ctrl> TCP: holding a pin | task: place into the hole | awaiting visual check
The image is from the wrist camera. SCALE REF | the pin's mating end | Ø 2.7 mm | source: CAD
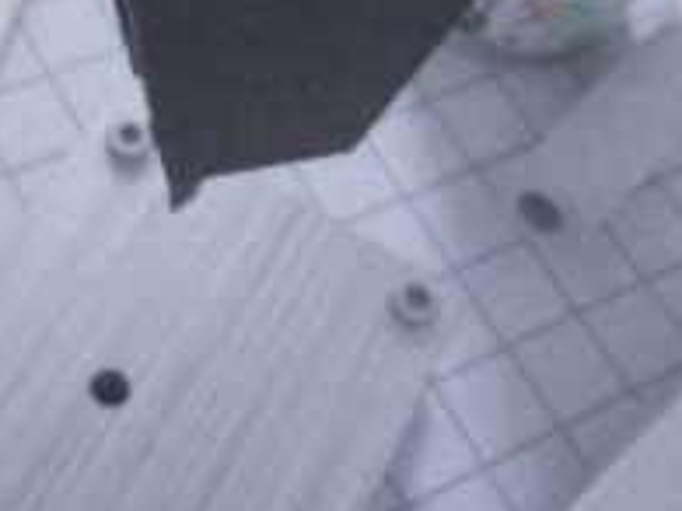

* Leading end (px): (171, 212)
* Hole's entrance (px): (110, 388)
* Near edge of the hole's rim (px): (103, 406)
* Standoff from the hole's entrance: 37.6 mm
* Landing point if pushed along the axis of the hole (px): (107, 384)
